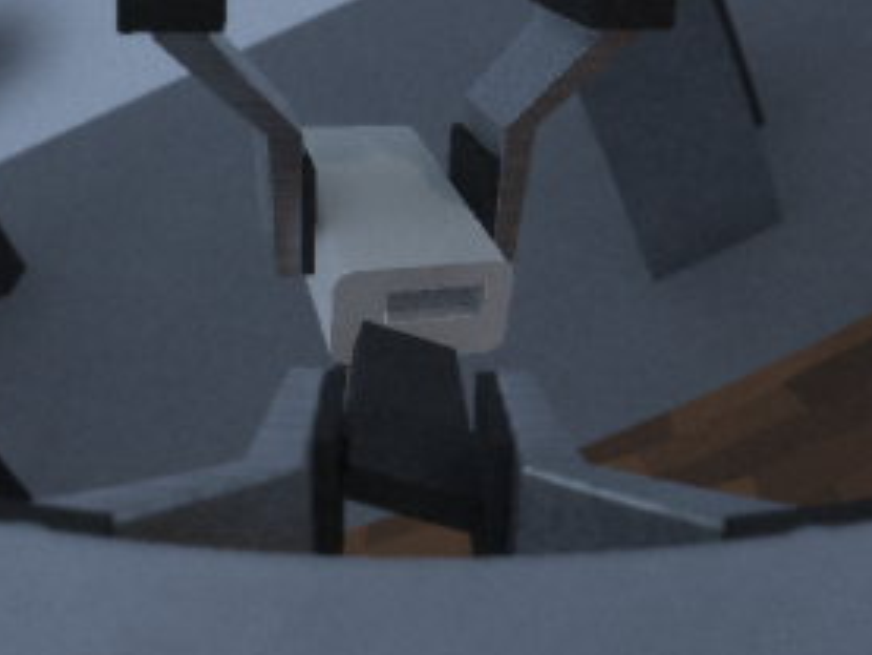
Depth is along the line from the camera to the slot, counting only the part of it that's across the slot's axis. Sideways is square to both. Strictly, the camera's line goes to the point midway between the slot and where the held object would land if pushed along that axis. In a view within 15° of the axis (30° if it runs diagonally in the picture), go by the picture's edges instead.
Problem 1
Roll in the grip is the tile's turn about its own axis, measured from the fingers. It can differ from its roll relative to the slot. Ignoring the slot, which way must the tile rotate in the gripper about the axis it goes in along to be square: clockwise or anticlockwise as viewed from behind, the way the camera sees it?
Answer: anticlockwise
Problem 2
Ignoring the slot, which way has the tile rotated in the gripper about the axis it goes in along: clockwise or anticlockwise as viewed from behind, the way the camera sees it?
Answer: clockwise
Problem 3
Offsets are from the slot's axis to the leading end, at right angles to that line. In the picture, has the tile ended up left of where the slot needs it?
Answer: Yes
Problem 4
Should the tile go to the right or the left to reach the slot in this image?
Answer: The right
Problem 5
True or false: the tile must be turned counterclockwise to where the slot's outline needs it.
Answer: True
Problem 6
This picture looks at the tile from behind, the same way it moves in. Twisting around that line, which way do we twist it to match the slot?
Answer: Counterclockwise.
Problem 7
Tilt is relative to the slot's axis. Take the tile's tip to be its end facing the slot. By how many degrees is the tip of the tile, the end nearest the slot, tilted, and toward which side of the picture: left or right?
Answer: 6° to the right
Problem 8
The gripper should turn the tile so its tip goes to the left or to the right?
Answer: So the tip goes to the left.
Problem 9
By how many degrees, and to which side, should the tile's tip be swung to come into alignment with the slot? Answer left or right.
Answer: 6 degrees, left
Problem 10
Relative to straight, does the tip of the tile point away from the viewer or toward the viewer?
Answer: away
